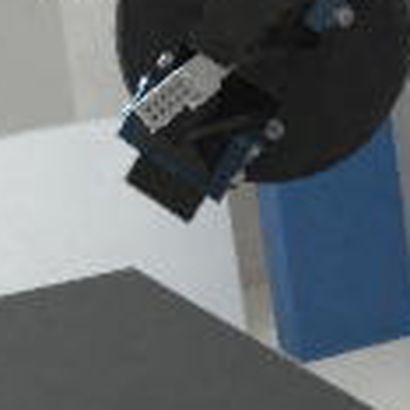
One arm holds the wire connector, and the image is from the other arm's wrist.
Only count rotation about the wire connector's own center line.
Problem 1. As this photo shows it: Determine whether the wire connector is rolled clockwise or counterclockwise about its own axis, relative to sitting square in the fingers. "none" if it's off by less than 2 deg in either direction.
Clockwise
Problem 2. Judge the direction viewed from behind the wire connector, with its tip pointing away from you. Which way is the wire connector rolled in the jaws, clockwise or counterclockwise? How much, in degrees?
Counterclockwise, 19 deg
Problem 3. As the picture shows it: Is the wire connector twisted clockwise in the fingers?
Yes
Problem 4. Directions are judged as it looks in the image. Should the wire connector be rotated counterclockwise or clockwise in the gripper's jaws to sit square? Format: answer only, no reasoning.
Counterclockwise
